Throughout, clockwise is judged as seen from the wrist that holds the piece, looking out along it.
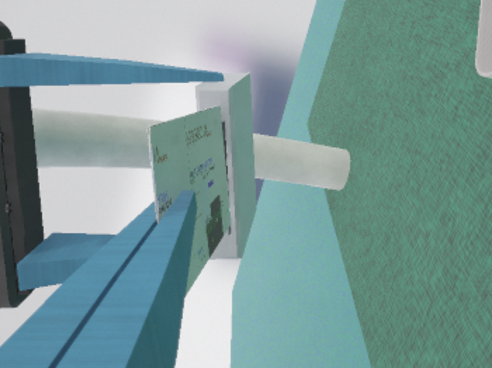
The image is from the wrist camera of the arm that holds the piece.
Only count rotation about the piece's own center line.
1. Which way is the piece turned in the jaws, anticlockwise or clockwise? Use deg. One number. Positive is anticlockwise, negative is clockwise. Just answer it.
3.2
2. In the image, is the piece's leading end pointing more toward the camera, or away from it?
Away
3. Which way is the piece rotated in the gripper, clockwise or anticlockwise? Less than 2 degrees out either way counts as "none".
Anticlockwise
